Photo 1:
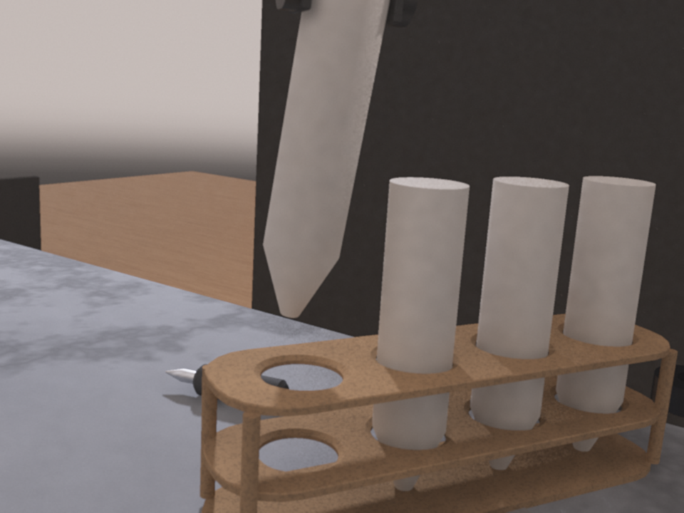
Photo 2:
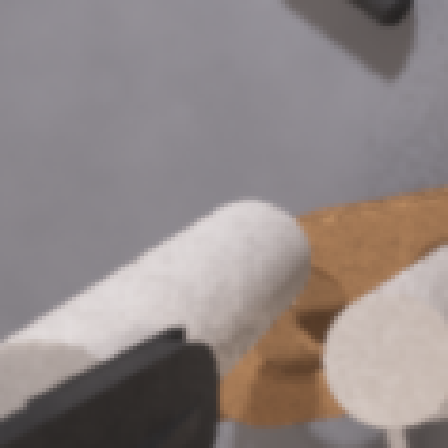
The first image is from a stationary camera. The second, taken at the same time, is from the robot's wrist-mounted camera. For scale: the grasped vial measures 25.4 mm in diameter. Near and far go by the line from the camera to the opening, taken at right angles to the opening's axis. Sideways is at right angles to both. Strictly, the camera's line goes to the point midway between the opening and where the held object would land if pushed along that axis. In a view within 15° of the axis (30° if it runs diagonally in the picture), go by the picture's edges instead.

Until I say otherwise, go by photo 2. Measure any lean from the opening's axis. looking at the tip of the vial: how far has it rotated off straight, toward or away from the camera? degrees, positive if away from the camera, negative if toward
+3°
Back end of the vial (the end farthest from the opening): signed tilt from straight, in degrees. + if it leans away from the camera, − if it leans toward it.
-3°
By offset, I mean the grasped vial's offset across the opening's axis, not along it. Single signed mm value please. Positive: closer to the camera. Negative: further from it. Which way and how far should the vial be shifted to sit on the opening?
-11.4
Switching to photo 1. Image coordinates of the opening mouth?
(302, 371)
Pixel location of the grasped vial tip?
(289, 313)
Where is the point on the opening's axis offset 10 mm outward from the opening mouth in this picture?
(303, 341)
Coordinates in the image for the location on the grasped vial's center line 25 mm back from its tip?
(302, 244)
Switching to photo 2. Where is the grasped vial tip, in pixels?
(282, 233)
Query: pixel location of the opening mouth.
(296, 324)
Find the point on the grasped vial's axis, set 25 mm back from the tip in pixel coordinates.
(247, 262)
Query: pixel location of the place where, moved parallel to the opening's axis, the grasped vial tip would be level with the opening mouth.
(300, 227)
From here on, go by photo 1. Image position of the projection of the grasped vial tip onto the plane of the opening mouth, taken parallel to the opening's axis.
(288, 345)
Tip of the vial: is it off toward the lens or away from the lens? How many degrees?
Away from the lens, 4°
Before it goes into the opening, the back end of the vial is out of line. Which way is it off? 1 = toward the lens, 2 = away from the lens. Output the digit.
1
